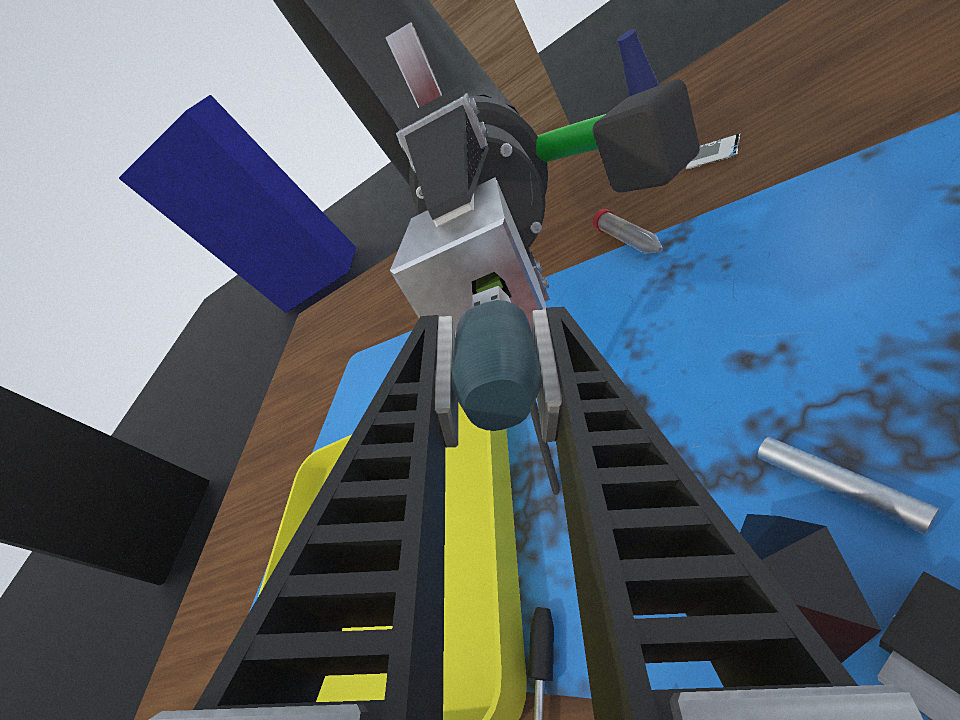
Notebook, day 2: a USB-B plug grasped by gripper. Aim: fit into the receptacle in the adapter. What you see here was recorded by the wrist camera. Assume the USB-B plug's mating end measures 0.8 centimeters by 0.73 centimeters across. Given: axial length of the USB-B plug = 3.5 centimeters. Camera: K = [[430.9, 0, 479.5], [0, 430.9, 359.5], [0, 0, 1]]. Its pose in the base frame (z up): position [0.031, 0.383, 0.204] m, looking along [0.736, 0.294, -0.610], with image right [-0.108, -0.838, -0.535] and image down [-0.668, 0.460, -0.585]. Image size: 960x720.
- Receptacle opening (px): (489, 290)
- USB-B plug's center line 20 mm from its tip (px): (494, 352)
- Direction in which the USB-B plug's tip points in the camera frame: [0.00, -0.50, 0.87]
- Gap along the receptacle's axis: 17.1 mm
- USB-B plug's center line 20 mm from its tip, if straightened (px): (495, 359)
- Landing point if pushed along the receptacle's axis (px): (488, 273)
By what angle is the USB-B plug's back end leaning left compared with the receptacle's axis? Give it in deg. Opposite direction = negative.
0
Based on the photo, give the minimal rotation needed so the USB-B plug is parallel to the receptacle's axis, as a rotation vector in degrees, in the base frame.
[0, -4, -2]
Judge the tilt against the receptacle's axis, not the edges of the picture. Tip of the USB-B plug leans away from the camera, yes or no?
Yes
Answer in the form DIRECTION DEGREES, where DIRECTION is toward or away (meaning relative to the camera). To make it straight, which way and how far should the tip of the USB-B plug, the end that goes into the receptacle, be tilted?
toward 4
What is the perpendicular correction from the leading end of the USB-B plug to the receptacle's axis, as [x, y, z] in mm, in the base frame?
[-0.7, 2.2, -3.8]
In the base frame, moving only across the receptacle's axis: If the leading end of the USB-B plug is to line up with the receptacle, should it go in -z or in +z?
-z
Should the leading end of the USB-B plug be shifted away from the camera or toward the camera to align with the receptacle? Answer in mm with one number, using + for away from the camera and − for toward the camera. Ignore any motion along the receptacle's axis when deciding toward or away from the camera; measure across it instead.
4.4
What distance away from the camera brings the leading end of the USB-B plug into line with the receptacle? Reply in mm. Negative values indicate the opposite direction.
4.4
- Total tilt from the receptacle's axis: 4°
